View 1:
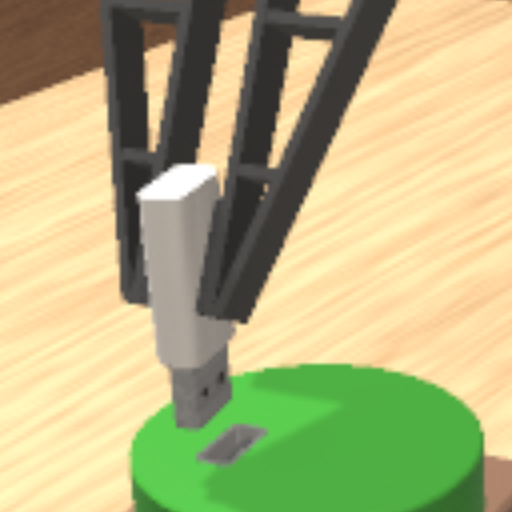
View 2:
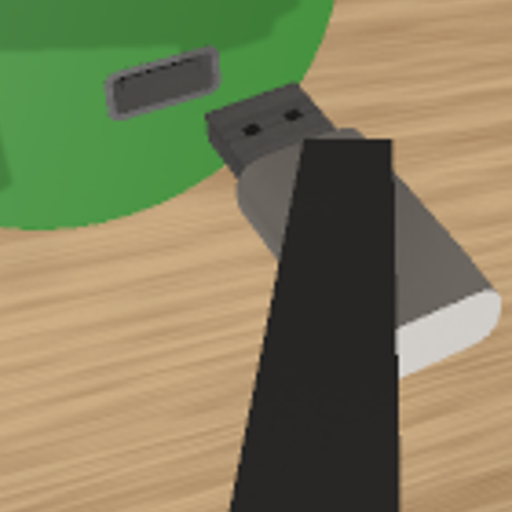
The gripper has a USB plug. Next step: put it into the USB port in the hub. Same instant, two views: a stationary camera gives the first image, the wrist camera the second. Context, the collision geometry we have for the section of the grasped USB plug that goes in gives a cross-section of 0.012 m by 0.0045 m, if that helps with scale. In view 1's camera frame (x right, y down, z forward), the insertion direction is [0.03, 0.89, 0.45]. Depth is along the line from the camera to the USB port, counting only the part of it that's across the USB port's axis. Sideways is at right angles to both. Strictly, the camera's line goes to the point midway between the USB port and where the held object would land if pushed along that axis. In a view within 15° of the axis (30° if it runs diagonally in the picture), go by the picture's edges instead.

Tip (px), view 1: (204, 413)
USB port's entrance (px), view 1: (232, 444)
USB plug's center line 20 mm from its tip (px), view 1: (192, 304)
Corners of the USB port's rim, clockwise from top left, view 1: (199, 458), (237, 425), (263, 431), (226, 463)
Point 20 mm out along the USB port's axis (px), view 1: (223, 338)
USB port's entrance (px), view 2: (164, 83)
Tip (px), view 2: (251, 110)
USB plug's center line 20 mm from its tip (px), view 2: (333, 211)
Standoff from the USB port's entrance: 9.3 mm
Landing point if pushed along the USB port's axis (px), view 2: (219, 68)
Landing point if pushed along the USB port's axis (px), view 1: (209, 462)

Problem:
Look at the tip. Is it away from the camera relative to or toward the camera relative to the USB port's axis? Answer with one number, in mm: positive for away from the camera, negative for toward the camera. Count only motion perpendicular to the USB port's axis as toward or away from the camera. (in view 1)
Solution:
-5.9

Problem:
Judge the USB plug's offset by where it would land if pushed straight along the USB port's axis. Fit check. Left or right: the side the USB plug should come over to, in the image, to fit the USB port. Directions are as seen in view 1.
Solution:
Right

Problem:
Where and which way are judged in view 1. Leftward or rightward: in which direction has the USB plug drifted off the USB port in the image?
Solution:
Leftward

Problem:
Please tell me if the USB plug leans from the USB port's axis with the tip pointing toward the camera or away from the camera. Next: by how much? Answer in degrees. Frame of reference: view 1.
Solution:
0°

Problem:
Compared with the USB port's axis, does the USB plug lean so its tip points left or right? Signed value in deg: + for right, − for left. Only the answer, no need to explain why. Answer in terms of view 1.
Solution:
1

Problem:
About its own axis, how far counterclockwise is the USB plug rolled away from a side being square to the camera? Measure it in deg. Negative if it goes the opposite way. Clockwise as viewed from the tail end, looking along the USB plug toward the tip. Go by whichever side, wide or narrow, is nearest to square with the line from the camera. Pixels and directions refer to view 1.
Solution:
-32

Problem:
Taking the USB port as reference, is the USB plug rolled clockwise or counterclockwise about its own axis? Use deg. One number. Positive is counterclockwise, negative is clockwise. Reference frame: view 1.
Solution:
2

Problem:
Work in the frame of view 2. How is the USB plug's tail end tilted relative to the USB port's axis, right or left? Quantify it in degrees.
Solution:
1° right
